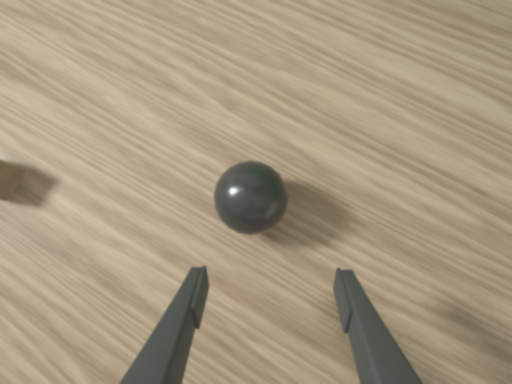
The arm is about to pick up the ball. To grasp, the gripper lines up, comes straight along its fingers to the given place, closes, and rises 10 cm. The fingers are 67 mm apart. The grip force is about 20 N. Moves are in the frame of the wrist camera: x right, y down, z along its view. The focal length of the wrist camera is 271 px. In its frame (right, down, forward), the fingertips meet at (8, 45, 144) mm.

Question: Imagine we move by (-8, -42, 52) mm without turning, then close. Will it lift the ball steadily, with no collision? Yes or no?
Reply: Yes
